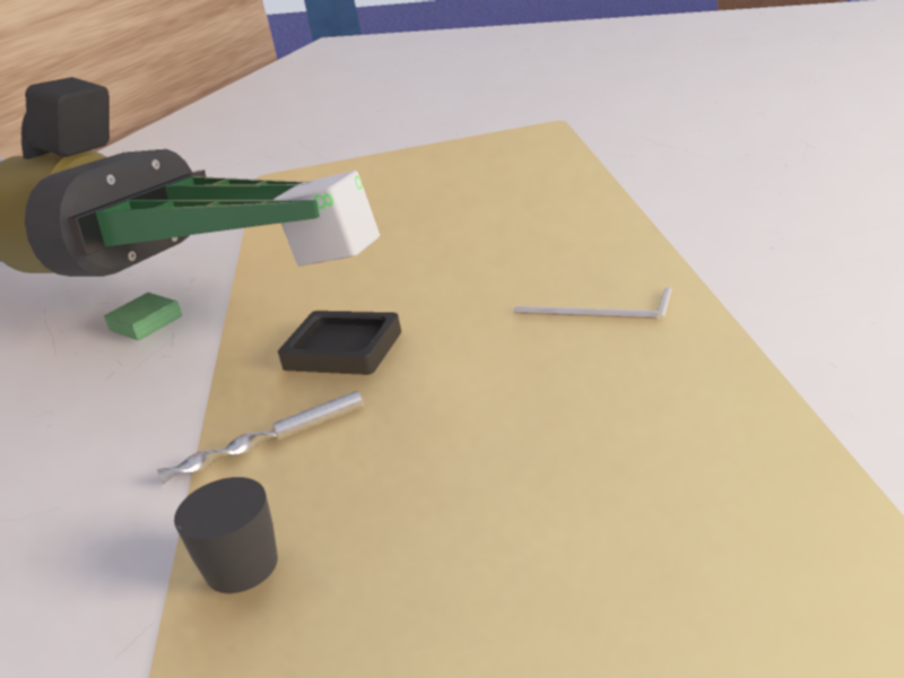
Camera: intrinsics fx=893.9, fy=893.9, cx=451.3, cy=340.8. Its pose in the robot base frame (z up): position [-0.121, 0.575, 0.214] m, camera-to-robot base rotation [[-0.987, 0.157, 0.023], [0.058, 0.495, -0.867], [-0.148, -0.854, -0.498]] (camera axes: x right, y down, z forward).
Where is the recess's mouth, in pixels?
(338, 331)
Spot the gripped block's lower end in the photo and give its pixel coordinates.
(339, 251)
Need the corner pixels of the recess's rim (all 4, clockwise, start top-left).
(317, 314), (386, 316), (362, 350), (289, 347)
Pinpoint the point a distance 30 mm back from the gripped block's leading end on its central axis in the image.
(317, 192)
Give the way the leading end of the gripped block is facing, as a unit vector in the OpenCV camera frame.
[0.30, 0.89, 0.36]
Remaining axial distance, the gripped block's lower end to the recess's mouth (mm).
34.7 mm
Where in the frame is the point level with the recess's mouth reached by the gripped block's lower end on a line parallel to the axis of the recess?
(353, 314)
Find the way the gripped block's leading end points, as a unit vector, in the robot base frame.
[-0.14, 0.15, -0.98]
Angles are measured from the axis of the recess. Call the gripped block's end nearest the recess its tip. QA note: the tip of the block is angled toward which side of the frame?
Right
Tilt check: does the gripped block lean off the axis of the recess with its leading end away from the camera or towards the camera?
towards
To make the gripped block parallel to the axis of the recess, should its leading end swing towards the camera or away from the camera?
away
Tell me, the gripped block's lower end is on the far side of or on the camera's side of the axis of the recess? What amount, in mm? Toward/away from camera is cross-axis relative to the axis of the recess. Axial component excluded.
far side, 14.6 mm
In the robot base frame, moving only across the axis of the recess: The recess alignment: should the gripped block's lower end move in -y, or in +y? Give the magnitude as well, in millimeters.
+y, 15.8 mm
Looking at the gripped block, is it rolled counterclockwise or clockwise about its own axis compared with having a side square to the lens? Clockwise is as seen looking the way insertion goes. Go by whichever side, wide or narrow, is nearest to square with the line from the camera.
clockwise
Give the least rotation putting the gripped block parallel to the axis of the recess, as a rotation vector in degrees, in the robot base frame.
[-9, -8, 0]
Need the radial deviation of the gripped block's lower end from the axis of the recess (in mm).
17.2 mm
